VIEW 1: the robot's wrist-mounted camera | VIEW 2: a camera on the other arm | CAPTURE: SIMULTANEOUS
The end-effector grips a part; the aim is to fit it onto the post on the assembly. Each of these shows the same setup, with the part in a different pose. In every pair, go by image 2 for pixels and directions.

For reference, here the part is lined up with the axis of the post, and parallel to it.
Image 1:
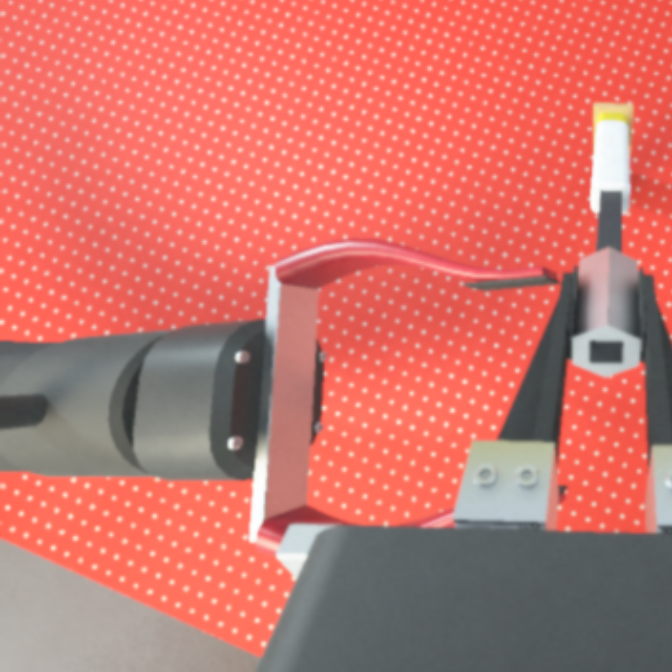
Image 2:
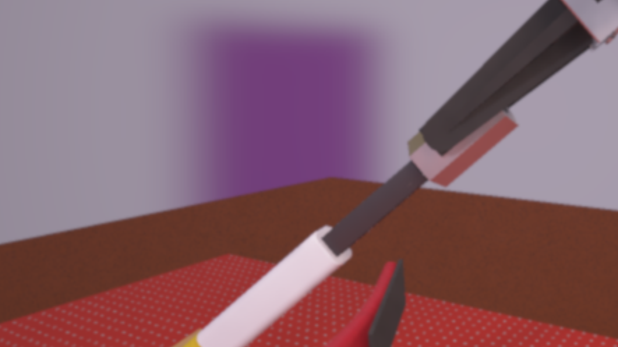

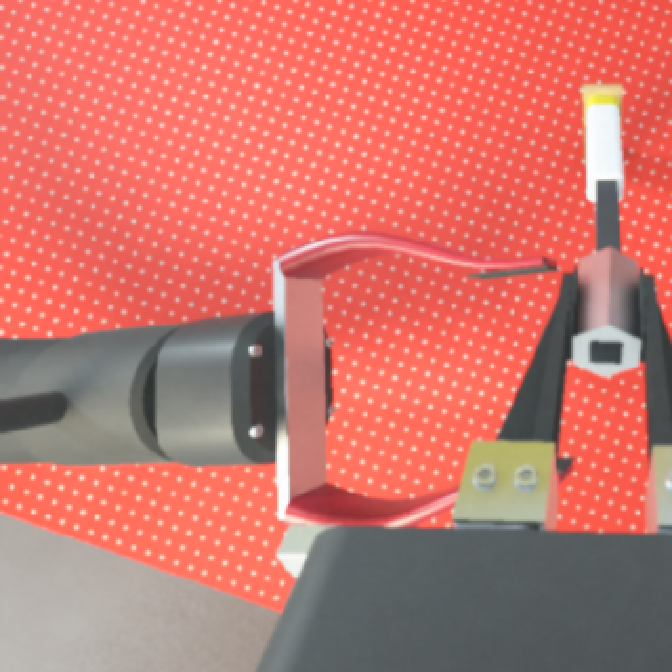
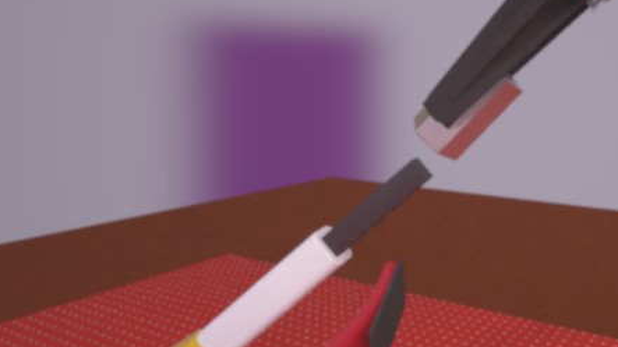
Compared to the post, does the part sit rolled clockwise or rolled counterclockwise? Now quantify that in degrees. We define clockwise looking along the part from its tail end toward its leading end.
2° clockwise

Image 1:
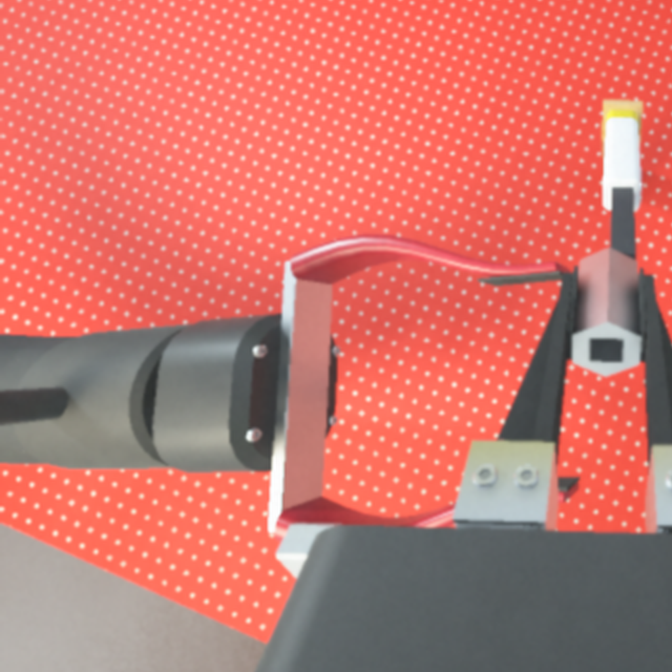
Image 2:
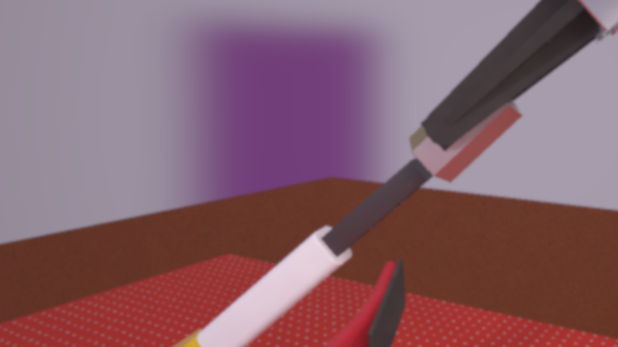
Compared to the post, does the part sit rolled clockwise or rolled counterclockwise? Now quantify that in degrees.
0°

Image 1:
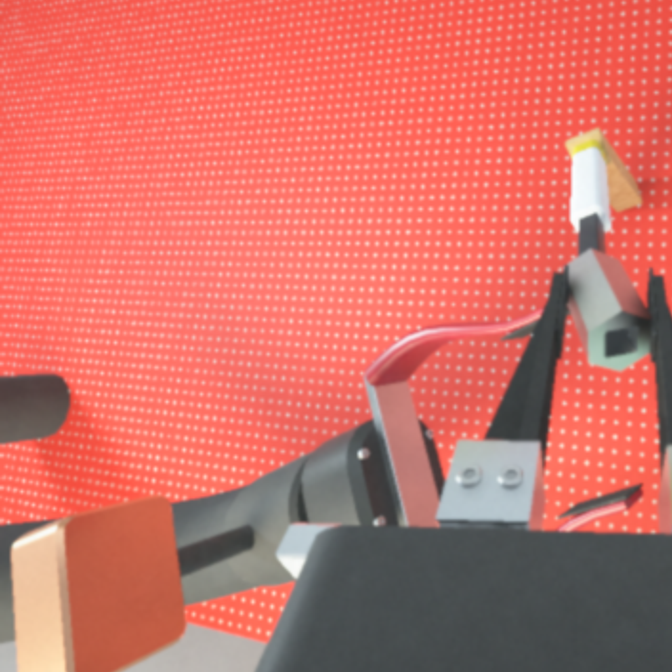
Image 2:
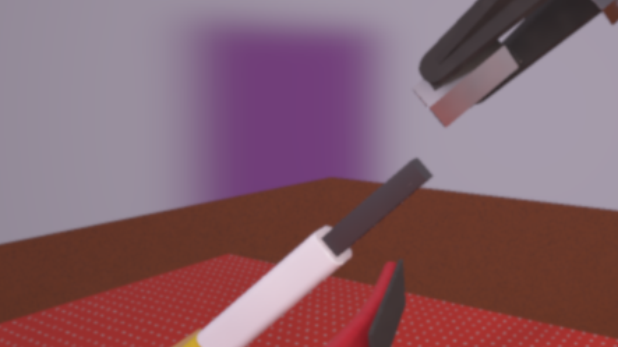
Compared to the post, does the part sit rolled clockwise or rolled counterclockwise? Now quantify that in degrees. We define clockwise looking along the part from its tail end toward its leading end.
24° clockwise

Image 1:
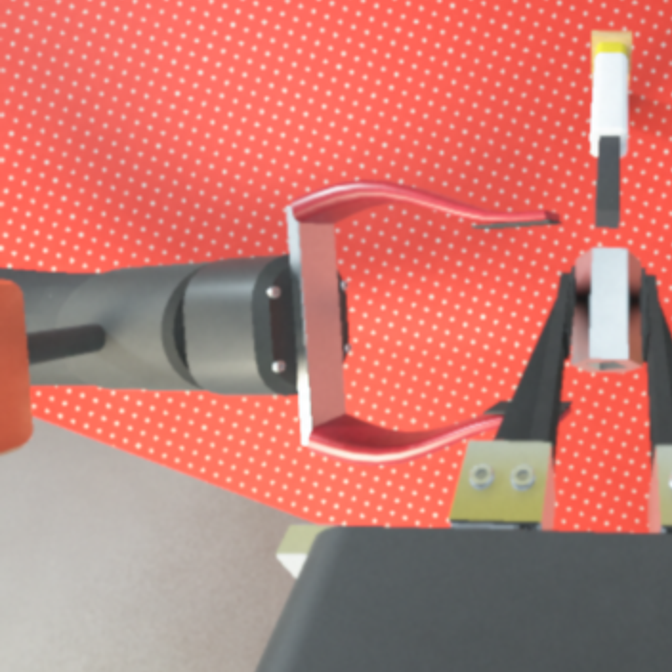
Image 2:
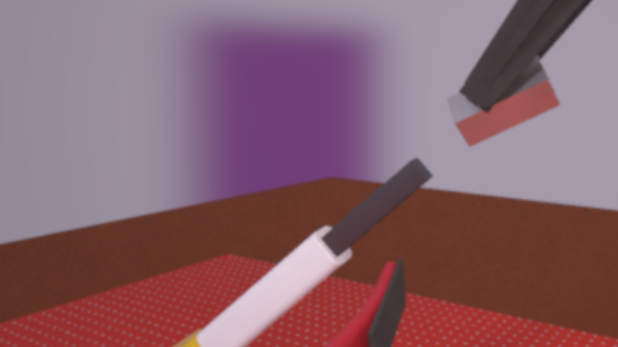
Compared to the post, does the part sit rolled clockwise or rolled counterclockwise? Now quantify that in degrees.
28° counterclockwise

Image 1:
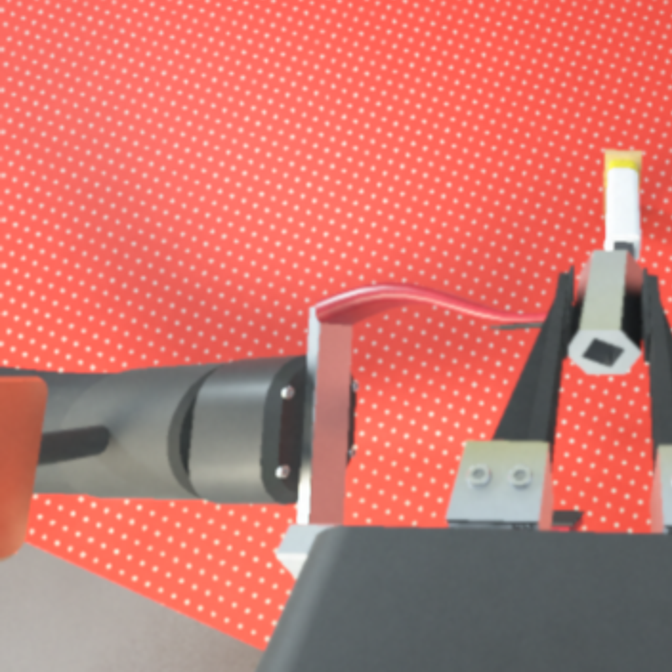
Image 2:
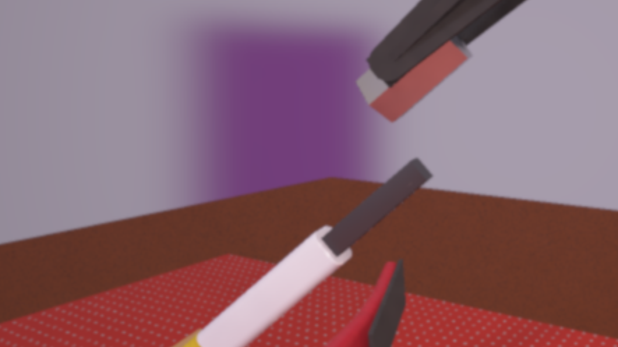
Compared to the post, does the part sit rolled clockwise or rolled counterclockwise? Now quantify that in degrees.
24° clockwise
